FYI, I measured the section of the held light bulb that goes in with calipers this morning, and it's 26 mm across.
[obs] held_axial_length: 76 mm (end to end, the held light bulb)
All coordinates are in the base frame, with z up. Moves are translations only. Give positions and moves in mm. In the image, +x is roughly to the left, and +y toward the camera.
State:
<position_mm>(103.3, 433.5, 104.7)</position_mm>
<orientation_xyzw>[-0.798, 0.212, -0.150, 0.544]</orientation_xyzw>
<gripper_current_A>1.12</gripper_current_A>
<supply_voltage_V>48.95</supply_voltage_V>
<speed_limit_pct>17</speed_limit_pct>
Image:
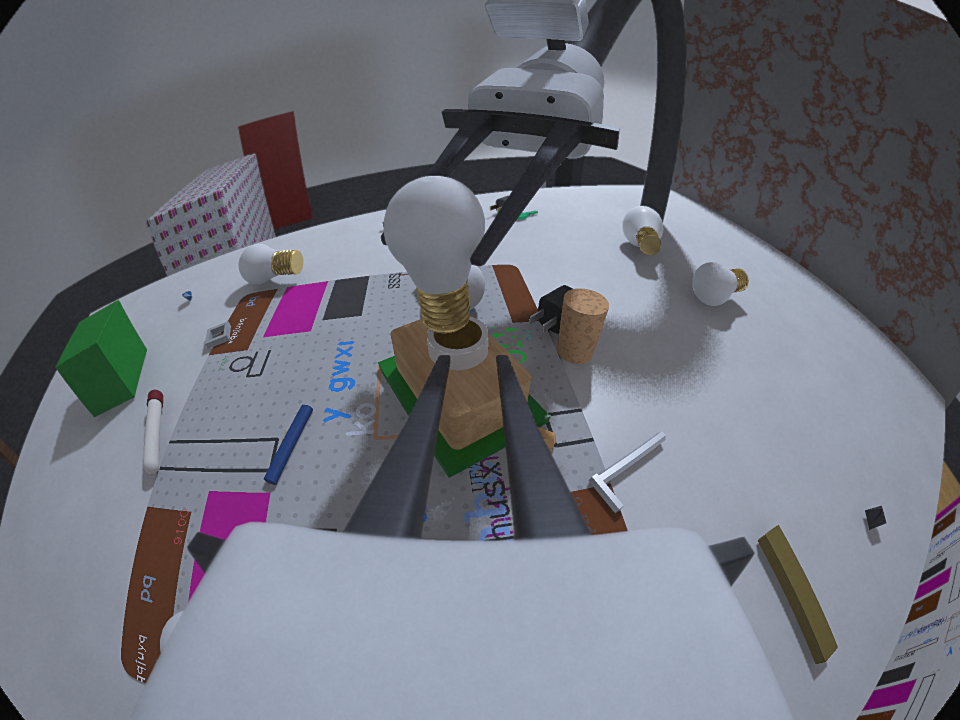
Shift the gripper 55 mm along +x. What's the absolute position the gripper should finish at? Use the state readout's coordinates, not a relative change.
(158.3, 433.5, 104.7)

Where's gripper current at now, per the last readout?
1.12 A
